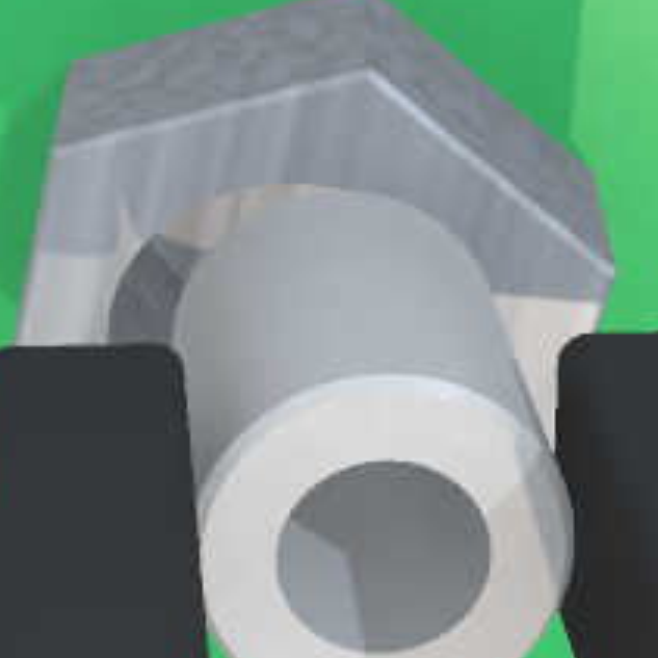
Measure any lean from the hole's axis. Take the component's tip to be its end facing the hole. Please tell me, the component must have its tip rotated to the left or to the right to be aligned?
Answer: To the right.

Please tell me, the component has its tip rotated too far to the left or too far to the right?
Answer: Too far to the left.

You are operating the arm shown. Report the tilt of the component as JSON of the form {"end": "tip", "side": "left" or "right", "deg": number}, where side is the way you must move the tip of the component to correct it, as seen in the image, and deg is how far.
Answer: {"end": "tip", "side": "right", "deg": 7}

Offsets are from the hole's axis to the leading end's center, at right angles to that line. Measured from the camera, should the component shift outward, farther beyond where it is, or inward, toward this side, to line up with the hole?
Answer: Outward

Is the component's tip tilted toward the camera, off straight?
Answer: No.

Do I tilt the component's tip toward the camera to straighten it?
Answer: Yes.

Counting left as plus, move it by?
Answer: 1.9 mm

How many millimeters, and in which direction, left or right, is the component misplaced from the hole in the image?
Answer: 1.9 mm, right

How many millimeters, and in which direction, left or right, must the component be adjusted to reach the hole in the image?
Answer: 1.9 mm, left
